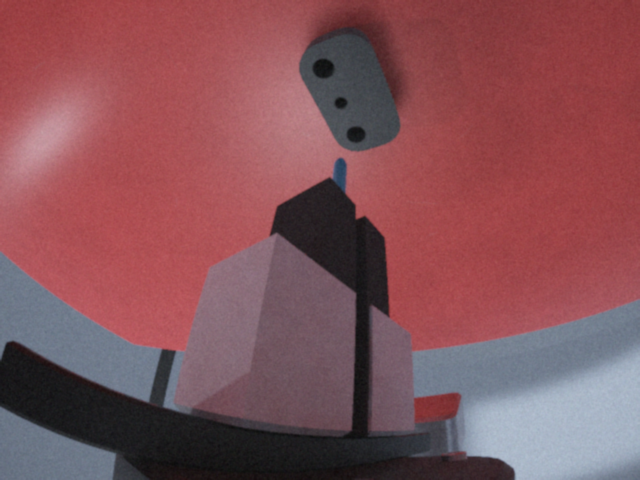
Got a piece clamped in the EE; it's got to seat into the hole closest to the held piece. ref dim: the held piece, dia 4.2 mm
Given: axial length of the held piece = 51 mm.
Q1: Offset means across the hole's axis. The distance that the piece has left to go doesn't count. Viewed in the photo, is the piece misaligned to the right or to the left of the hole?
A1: Right
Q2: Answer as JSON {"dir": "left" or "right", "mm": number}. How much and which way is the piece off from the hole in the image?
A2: {"dir": "right", "mm": 1.1}
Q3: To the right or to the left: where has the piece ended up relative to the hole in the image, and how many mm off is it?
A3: To the right, 1.1 mm
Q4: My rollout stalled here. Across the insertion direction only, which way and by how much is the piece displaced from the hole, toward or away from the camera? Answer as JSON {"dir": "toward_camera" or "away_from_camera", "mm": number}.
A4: {"dir": "away_from_camera", "mm": 1.4}
